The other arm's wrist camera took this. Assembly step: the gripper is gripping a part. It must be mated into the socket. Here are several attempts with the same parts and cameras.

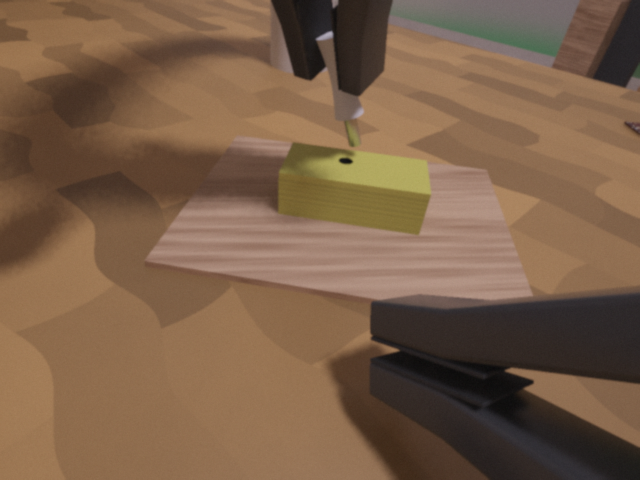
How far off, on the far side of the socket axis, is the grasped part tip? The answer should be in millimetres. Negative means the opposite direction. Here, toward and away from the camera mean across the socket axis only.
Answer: +6.8
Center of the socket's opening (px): [345, 160]

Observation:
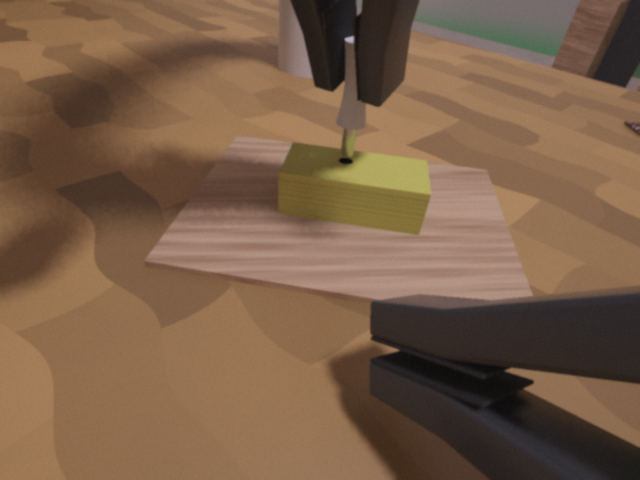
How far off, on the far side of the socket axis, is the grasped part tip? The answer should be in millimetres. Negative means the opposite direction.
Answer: 0.0
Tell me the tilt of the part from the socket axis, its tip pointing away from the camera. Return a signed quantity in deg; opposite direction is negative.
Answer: 0
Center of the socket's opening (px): [345, 160]

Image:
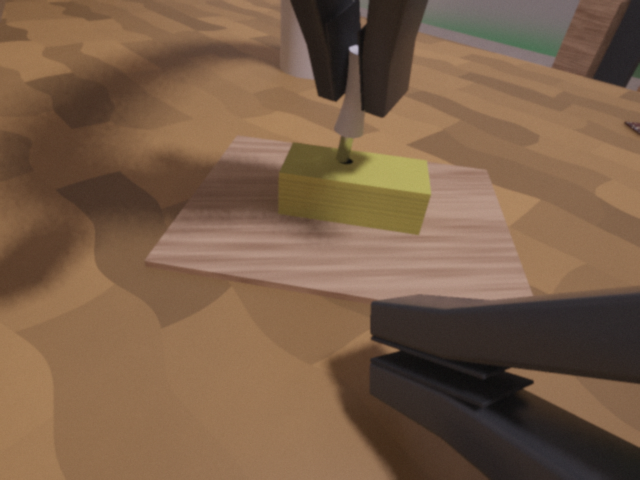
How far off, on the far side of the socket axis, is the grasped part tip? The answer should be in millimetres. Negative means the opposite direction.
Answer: -0.3
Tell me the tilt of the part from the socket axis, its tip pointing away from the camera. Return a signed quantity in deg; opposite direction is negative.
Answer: +3
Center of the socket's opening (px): [345, 160]

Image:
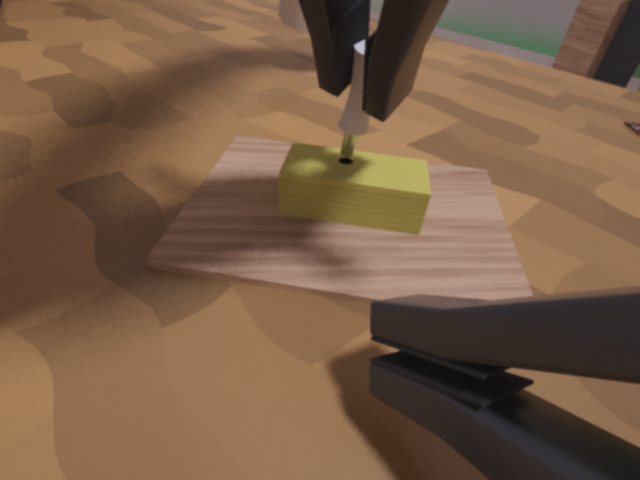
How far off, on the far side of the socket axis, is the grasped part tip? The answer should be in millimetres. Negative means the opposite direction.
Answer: -1.2
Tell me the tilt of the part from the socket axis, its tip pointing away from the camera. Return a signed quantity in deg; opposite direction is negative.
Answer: +11
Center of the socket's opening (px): [345, 160]

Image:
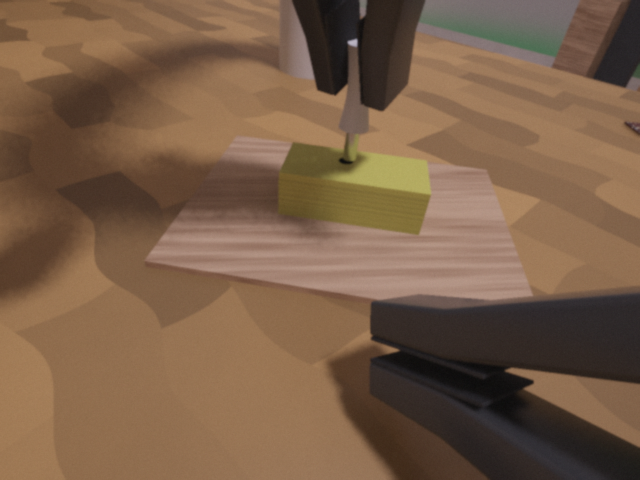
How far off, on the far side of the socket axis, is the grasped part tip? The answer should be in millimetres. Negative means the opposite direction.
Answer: -3.6
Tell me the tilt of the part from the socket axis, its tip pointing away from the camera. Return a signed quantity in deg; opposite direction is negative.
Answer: 0
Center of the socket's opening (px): [345, 160]

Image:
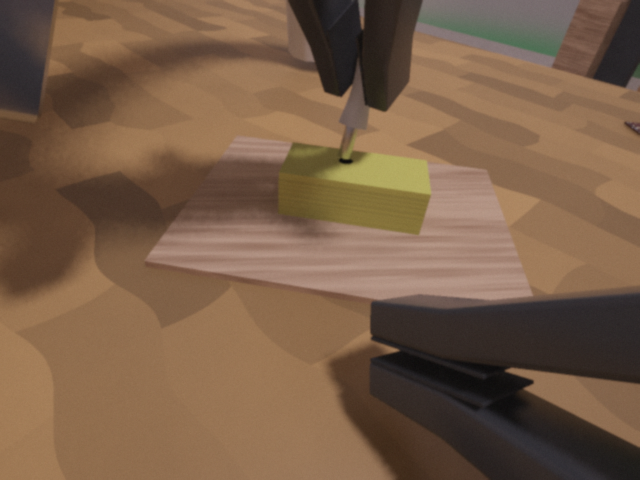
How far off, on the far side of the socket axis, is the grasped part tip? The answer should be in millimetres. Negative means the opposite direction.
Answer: -1.2
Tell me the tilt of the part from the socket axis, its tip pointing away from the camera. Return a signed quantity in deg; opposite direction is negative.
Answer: -15
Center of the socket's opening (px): [345, 160]
